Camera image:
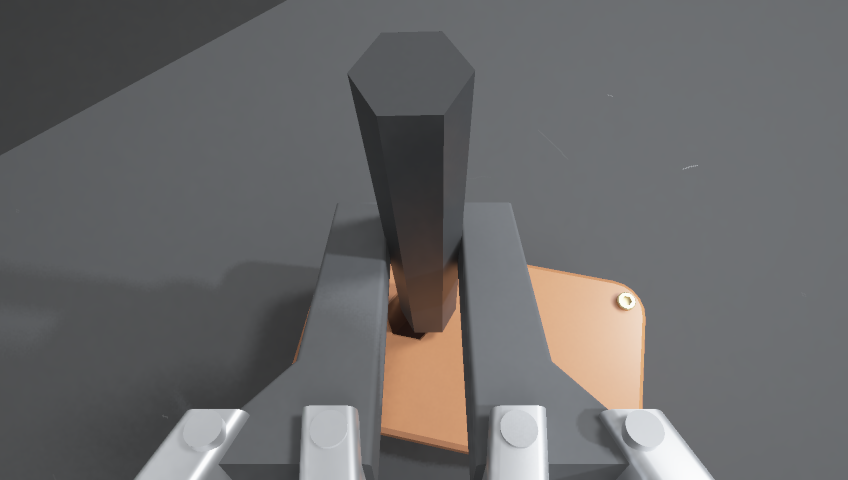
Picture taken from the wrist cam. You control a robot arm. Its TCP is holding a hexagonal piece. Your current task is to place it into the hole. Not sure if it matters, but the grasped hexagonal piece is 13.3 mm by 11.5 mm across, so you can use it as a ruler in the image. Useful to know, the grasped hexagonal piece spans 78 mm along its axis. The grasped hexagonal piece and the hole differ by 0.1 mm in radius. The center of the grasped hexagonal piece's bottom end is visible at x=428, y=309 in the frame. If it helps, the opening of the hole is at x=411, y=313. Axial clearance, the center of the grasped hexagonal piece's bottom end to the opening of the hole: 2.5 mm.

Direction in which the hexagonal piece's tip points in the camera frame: [0.03, 0.44, 0.90]
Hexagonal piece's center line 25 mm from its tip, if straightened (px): x=427, y=275
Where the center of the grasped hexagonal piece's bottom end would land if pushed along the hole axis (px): x=428, y=312

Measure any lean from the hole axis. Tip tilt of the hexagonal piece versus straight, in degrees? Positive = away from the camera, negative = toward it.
-3°

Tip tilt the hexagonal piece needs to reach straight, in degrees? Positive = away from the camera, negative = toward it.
+3°

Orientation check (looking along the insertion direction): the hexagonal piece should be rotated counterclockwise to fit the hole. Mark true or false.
False

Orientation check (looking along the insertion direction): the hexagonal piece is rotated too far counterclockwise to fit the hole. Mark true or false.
True

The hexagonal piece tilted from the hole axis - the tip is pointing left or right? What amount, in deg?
1 degree right

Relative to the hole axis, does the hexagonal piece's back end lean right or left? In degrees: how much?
1 degree left

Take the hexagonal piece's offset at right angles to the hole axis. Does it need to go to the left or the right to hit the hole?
left
